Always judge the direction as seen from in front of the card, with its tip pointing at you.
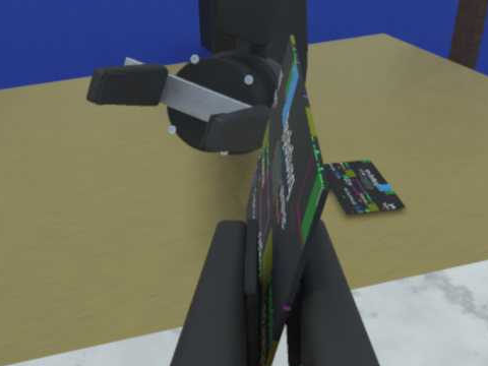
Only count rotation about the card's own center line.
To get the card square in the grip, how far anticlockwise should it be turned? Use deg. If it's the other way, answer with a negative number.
-15
